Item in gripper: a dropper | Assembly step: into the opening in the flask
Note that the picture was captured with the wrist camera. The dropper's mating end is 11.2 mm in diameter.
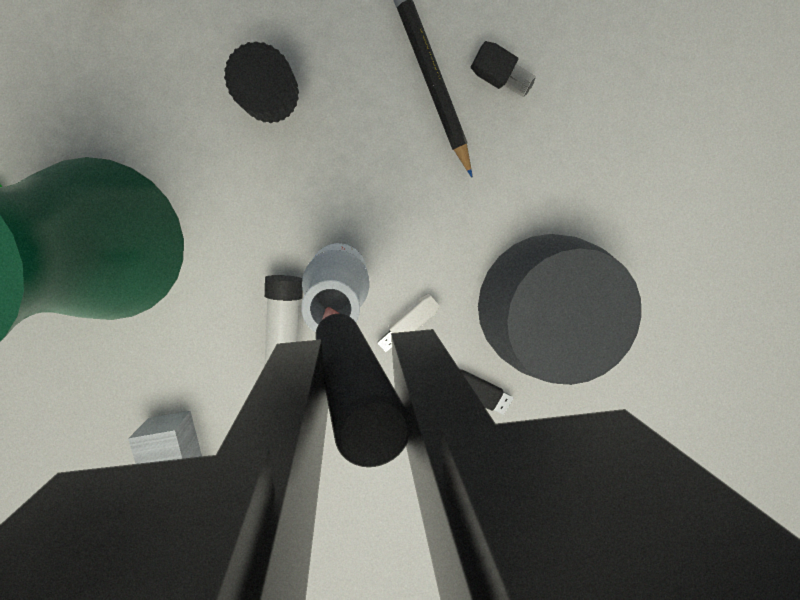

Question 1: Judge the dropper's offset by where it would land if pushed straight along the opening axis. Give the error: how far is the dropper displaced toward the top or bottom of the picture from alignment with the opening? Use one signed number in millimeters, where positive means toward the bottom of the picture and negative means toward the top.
-3 mm

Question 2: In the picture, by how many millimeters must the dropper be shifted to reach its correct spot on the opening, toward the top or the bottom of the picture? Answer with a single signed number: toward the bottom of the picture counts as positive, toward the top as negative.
+3 mm

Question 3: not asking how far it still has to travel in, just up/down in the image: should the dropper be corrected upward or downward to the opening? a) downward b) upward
a

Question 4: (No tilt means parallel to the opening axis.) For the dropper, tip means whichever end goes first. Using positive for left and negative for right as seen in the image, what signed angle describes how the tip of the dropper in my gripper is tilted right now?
7°

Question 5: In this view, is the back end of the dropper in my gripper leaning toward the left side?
No
